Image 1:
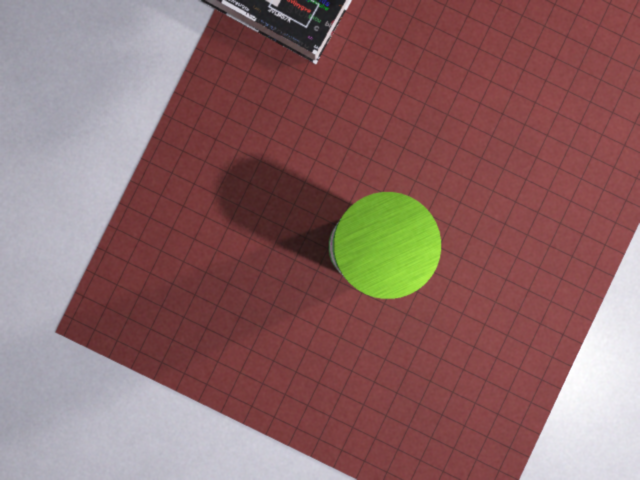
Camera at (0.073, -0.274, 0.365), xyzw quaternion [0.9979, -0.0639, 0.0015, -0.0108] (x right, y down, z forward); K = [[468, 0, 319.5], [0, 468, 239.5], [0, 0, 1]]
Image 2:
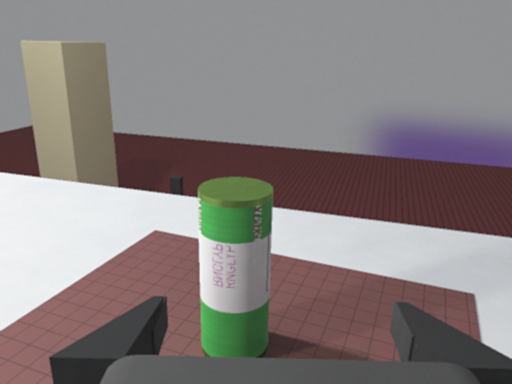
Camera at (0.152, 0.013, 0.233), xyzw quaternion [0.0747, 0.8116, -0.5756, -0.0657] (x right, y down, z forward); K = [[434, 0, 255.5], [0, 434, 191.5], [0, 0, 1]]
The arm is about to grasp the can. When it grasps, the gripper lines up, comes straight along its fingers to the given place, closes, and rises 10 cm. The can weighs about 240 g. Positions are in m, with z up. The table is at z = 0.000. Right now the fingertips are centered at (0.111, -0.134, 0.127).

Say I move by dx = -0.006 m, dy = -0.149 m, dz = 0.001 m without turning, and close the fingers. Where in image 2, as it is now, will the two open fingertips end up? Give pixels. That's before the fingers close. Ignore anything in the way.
(174, 190) and (300, 193)

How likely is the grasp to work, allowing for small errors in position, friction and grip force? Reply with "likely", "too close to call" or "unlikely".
likely
